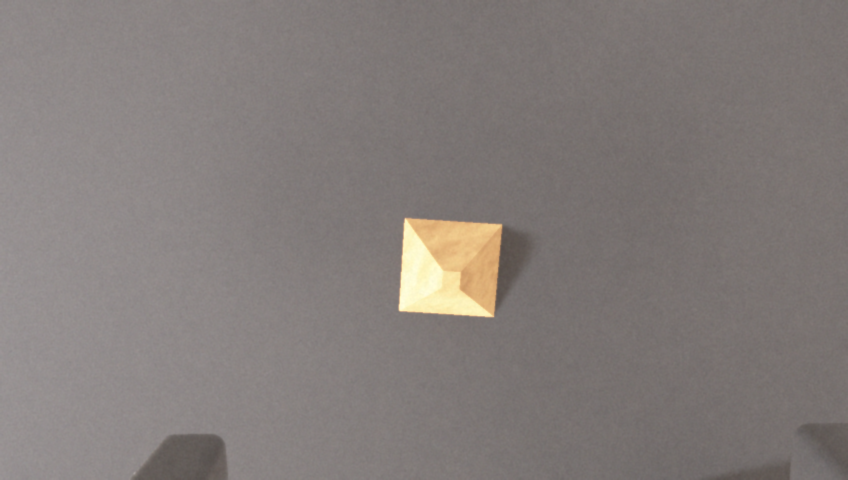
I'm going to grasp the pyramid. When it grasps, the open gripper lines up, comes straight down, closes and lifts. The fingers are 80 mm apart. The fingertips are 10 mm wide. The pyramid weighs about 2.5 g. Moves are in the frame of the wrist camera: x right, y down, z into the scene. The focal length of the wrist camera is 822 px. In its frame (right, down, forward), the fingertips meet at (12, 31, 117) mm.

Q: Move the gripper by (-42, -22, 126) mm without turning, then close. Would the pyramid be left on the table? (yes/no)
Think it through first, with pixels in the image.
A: Open fingertips: (186, 274) and (456, 268)
Their height above the table: 4 mm
Way in: a finger hits the pyramid at (460, 271).
Answer: yes

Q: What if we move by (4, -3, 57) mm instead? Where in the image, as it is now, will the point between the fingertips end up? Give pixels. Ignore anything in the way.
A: (498, 377)

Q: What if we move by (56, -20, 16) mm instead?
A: (840, 312)

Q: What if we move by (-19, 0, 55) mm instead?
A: (390, 390)
